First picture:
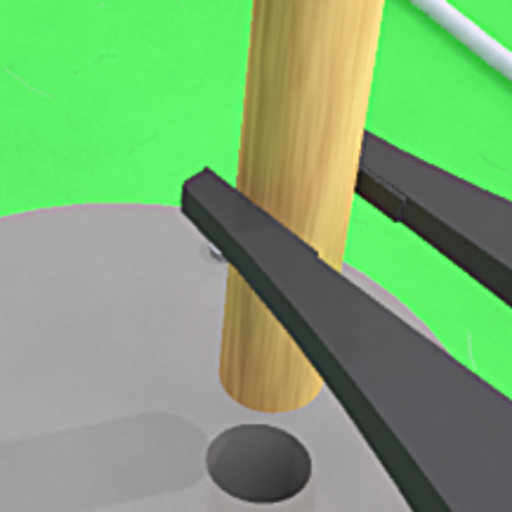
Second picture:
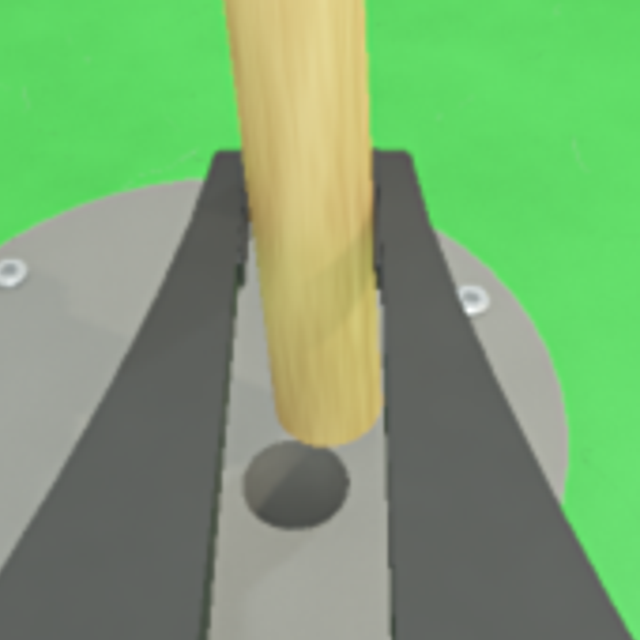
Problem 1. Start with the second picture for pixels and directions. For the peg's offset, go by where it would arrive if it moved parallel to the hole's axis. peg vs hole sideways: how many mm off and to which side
5 mm, right
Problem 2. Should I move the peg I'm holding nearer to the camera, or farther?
I should move it nearer.
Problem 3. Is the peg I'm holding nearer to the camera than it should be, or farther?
It's farther than it should be.
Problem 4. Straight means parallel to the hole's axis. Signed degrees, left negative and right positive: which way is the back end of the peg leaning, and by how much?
-3°
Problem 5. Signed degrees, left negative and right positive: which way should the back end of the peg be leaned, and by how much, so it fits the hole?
+3°
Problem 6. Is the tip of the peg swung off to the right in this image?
Yes.
